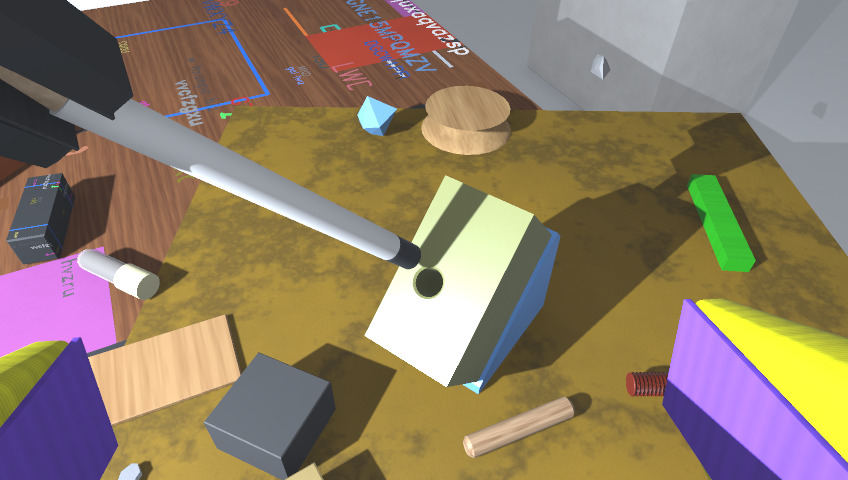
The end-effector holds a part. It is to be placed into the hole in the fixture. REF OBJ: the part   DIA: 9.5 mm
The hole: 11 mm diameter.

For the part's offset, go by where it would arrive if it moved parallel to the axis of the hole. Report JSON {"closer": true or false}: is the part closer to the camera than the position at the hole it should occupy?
{"closer": false}
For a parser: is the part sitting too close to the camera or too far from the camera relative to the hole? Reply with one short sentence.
It is too far from the camera.
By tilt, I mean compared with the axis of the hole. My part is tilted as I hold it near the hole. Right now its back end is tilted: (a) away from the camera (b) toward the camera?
a
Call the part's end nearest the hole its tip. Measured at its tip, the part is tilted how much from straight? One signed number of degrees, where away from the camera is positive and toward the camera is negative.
-12°
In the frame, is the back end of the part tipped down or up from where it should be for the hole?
up
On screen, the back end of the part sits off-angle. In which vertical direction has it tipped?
Up
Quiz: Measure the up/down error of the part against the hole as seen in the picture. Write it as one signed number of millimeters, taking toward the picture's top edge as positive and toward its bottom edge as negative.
+6.6 mm
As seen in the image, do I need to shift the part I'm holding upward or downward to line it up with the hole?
downward
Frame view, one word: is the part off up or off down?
up
